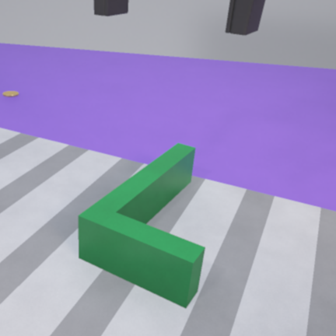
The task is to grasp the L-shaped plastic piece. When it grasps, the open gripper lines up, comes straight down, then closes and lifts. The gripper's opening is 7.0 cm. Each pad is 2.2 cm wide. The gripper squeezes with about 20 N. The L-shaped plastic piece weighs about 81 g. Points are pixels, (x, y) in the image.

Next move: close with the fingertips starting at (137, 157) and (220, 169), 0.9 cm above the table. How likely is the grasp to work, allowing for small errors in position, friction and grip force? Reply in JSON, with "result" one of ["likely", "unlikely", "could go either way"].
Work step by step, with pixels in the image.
Way in: clear.
The fingers overlap it by 2.2 cm from their tips.
They meet a corner or a slope.
That's too steep for friction to hold.
Answer: {"result": "unlikely"}
